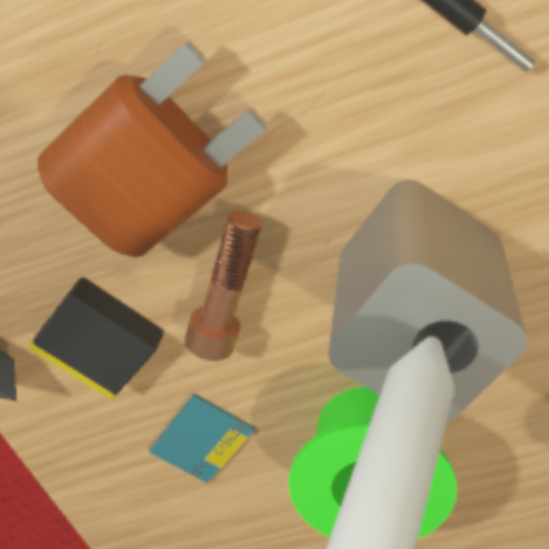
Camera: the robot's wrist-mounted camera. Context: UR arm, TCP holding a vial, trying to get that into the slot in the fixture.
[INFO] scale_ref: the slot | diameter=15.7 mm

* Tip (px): [432, 342]
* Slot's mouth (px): [445, 347]
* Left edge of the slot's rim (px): [412, 350]
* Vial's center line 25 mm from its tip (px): [408, 422]
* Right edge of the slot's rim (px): [478, 345]
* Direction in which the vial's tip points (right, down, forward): [0.31, -0.60, 0.74]
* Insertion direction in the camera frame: [0.07, -0.50, 0.86]
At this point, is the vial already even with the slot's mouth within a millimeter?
Yes
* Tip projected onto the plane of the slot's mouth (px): [432, 341]
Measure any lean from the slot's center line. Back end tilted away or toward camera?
away
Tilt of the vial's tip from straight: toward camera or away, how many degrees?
Toward, 7°
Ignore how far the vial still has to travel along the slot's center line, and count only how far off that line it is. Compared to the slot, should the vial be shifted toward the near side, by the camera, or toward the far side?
Toward the far side, 2 mm.
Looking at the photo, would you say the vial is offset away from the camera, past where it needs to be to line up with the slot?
No
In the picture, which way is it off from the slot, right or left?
left
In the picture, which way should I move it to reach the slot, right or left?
right
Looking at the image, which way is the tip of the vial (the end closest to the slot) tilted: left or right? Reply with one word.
right
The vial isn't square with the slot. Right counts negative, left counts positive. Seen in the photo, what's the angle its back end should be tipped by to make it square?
-15°
